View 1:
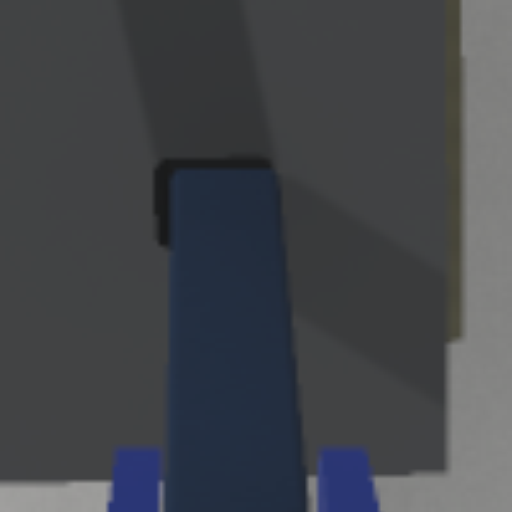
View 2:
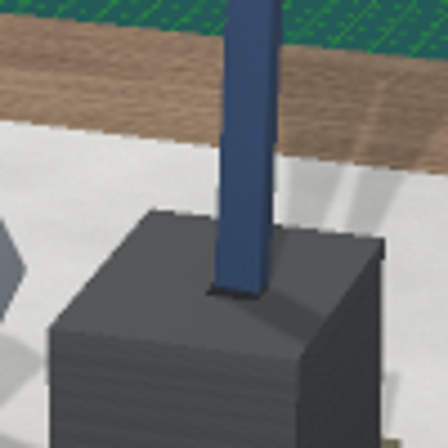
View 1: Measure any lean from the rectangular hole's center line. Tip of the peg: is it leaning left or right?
Left.

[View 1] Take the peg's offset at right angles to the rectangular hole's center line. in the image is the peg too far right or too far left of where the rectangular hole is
too far right

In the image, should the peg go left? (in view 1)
Yes
